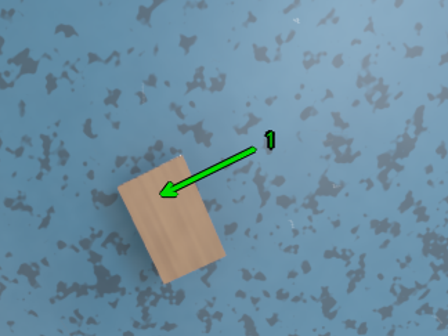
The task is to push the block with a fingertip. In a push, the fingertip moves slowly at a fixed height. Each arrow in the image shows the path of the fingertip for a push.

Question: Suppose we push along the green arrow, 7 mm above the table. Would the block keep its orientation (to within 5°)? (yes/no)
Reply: no
